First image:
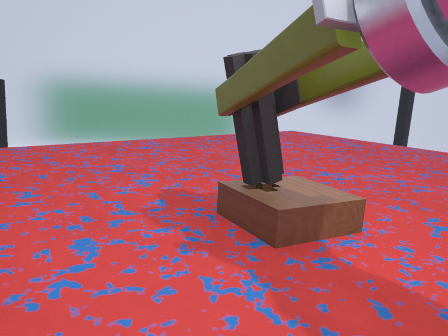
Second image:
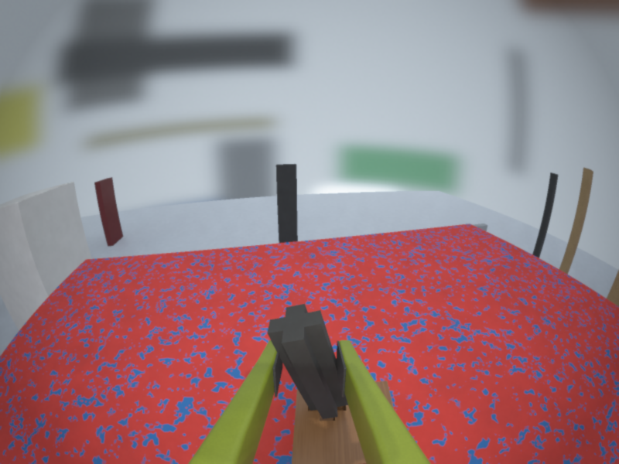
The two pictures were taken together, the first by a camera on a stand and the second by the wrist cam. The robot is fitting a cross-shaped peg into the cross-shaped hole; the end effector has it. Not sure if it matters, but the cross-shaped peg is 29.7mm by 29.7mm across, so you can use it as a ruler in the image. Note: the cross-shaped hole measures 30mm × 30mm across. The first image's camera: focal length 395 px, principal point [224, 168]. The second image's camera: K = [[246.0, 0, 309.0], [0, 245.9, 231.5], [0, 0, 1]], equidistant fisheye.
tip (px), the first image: [263, 178]
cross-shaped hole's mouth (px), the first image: [261, 186]
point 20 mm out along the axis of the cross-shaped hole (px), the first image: [263, 160]
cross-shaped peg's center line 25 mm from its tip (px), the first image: [259, 146]
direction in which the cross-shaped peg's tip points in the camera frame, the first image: [0.16, 0.93, 0.33]
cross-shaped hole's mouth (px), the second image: [327, 405]
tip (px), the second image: [329, 402]
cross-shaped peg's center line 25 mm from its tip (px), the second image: [321, 386]
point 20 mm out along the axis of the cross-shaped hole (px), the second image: [328, 392]
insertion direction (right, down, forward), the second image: [0.00, 0.94, 0.35]
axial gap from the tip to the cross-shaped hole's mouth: 6.4 mm
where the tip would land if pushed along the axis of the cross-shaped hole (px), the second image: [328, 405]
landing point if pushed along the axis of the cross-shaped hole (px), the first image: [263, 186]
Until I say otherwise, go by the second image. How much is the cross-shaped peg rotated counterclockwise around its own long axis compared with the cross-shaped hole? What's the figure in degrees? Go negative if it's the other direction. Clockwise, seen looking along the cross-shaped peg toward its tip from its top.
1
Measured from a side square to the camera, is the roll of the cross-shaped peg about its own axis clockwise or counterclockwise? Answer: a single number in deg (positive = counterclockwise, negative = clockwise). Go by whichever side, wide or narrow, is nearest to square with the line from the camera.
-17
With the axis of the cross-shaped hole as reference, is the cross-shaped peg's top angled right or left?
left
